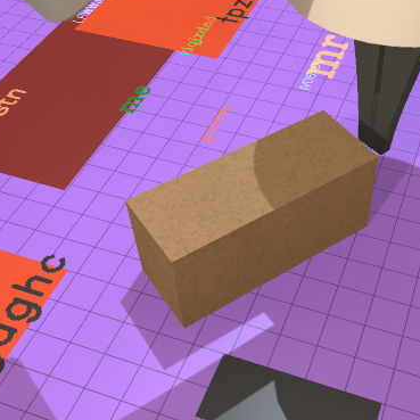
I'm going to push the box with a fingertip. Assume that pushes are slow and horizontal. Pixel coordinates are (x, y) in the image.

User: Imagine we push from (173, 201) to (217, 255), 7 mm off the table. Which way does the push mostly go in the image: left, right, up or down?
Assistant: down

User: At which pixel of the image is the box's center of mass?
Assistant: (257, 214)

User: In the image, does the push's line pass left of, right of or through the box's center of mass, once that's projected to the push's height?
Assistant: Left of it

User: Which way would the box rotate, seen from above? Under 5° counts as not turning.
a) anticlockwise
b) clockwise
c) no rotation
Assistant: a
